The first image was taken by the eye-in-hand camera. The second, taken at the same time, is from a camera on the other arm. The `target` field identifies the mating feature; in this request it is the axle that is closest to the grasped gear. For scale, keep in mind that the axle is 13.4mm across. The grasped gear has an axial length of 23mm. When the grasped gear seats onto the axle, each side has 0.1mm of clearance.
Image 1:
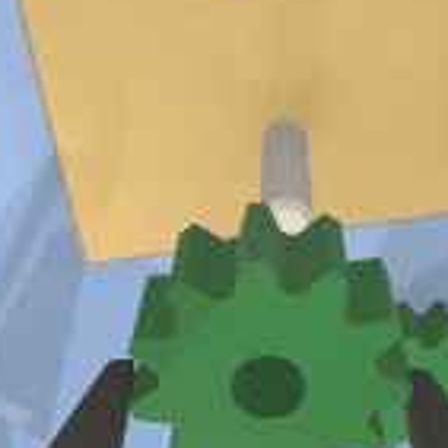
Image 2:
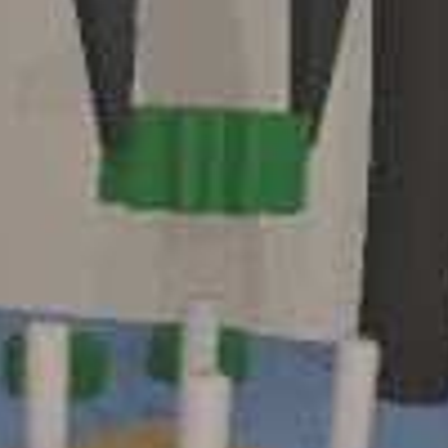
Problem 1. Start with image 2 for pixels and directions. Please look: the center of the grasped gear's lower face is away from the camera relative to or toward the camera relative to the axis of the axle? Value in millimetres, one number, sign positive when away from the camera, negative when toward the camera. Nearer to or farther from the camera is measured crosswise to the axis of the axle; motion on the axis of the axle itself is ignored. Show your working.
Image 2: leading end at [201, 203], axle at [206, 373]
Image 1: leading end at [269, 320], axle at [287, 226]
Let g be the gap along the axis, d the offset away from image 2's camera, and s the offset to the right in image 2
s ≈ -3.4 mm
In image 2 it looks 41.9 mm out along the axis: 0.96 g + 0.28 d = 41.9
In image 1 it looks 18.3 mm out along the axis: 0.42 g - 0.7 d + 0.58 s = 18.3
Solving: g = 44.3 mm, d = -2.4 mm
So: -2.4
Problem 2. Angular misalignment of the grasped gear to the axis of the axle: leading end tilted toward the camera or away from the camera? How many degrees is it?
0°
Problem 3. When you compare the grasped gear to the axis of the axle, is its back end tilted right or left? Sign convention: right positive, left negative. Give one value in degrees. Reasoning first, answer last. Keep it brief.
Leading end at [201, 203]
20 mm back along its center line: [205, 122]
If it were straight, that would be at [205, 122]
The difference has a component of 0.0 px left
At about 4.13 px/mm, that's 0.0 / 4.13 = 0.0 mm
Its back end leans asin(0.0 / 20) = 0° that way
So: 0
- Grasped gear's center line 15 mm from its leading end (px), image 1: [268, 361]
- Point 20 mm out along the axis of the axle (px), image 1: [288, 265]
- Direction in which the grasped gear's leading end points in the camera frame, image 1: [0.01, -0.45, 0.89]
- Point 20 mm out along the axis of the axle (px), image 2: [210, 297]
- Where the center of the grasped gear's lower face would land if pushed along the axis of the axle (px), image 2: [193, 375]
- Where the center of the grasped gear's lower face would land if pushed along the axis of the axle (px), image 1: [270, 225]
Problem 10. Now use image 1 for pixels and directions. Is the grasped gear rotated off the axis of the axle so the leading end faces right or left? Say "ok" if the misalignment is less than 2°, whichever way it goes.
ok
